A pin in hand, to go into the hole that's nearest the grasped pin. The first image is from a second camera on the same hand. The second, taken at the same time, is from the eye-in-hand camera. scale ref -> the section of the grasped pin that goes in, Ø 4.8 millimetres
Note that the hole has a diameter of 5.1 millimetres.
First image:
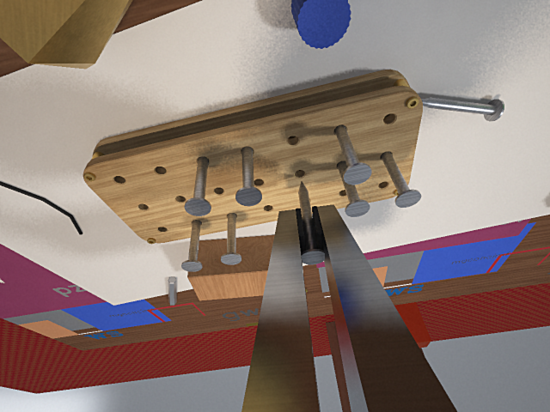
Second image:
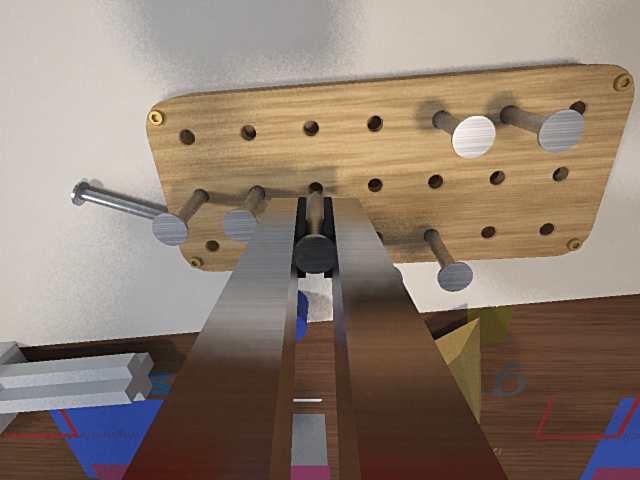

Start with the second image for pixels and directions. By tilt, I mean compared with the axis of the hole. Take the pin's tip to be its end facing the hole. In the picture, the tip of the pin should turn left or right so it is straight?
right

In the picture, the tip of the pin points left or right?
left

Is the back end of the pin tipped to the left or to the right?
right
